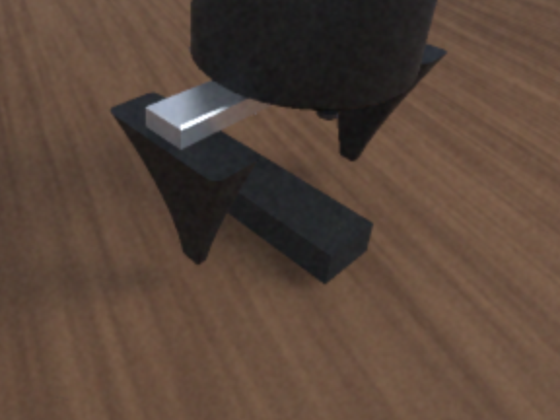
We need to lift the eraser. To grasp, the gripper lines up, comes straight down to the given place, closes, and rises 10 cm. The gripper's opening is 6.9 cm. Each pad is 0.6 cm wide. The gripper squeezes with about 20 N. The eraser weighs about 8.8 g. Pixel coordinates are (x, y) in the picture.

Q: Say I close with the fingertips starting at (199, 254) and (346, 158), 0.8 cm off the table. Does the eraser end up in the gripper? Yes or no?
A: Yes
